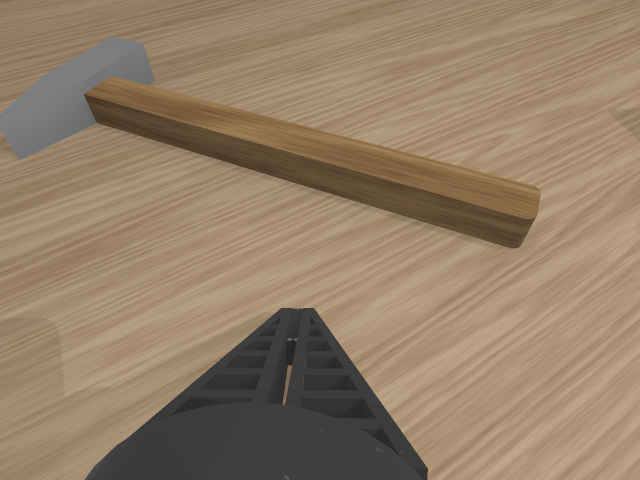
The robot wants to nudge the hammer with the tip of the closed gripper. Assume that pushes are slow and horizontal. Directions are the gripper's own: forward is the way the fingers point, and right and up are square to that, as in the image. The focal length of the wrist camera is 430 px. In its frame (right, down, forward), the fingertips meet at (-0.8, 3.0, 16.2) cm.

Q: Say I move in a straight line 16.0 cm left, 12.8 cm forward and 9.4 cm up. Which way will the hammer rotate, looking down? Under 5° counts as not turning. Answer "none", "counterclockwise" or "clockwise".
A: clockwise
